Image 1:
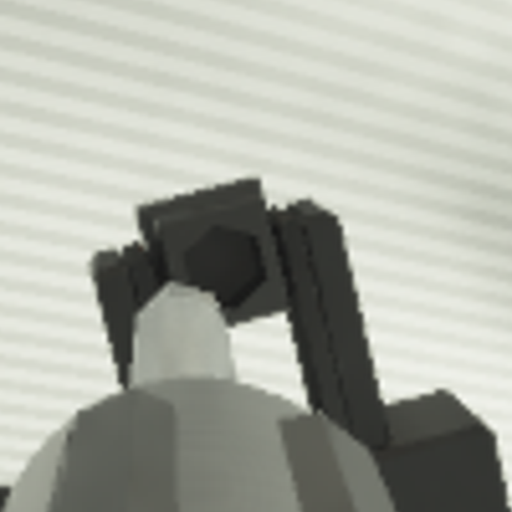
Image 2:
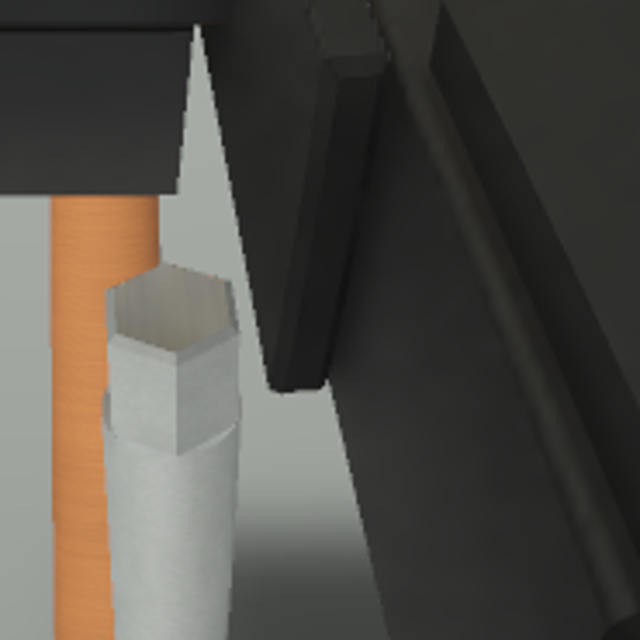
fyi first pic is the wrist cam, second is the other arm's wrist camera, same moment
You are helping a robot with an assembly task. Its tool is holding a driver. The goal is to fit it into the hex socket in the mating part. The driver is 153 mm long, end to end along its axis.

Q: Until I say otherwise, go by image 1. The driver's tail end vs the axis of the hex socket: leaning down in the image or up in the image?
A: Down
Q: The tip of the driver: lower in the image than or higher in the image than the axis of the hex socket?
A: Lower
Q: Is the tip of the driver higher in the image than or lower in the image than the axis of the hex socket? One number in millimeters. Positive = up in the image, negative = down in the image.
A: -5
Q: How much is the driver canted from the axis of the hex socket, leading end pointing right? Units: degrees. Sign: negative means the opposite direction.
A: +3
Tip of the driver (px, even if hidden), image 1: (181, 325)
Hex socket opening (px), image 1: (225, 267)
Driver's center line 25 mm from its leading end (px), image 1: (183, 375)
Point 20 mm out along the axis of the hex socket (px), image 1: (243, 279)
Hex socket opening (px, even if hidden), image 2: (65, 121)
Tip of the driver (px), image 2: (170, 306)
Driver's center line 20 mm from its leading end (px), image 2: (171, 486)
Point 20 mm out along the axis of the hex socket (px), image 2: (58, 333)
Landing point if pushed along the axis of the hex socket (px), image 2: (187, 162)
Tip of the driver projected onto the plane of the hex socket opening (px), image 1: (173, 314)
